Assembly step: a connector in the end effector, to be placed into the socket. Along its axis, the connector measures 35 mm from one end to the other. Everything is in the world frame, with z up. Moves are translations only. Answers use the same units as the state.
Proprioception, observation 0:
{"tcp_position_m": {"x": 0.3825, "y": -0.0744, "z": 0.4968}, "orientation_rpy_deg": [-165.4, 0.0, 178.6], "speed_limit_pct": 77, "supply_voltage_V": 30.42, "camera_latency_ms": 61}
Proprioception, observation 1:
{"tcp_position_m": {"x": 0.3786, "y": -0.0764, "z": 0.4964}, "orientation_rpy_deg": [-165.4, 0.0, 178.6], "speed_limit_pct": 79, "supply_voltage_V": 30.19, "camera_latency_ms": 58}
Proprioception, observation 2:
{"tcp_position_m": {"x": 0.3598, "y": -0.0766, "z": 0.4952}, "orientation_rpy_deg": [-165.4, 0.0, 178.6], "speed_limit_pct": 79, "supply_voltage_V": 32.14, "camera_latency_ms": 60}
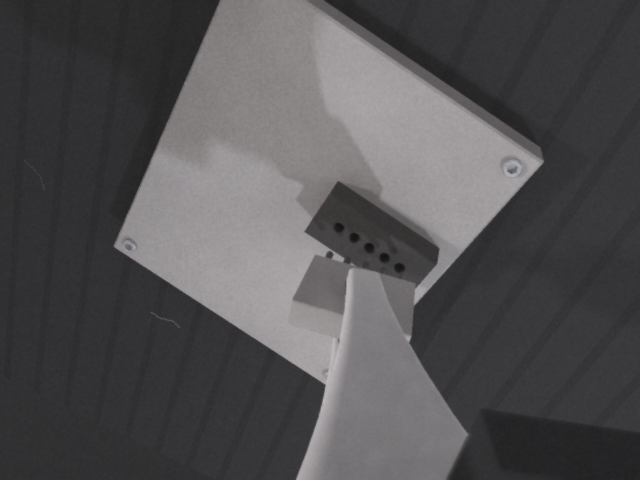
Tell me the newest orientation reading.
[-165.4, 0.0, 178.6]
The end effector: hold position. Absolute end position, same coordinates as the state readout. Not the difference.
{"x": 0.3598, "y": -0.0766, "z": 0.4952}
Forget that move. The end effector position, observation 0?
{"x": 0.3825, "y": -0.0744, "z": 0.4968}
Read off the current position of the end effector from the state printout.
{"x": 0.3598, "y": -0.0766, "z": 0.4952}
